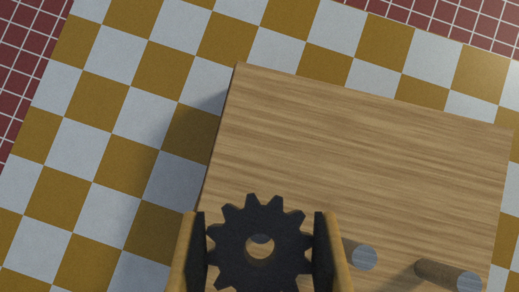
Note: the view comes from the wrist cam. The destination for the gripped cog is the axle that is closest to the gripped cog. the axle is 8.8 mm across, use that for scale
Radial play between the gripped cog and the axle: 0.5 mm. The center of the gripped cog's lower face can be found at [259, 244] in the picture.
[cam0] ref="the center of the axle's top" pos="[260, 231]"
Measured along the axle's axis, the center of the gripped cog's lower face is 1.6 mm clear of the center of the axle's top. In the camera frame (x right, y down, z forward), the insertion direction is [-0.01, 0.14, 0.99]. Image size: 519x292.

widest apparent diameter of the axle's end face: 26 px
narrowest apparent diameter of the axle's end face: 25 px
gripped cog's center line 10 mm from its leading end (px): [259, 247]
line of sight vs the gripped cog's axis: 5°
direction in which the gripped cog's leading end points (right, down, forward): [0.00, 0.13, 0.99]
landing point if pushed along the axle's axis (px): [259, 243]
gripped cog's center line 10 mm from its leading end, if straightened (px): [260, 246]
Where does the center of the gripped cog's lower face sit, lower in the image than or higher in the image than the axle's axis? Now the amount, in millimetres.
4.3 mm lower
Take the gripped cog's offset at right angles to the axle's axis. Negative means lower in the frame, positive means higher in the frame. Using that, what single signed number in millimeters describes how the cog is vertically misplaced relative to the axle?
-4.3 mm
